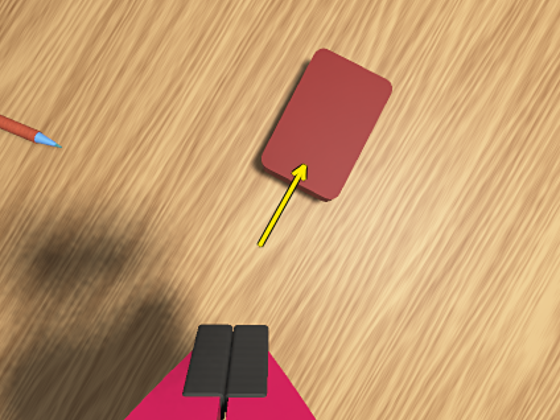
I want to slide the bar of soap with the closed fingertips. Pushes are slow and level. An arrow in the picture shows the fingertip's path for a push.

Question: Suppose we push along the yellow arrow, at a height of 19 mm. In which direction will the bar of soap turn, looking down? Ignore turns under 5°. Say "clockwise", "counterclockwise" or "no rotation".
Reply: no rotation
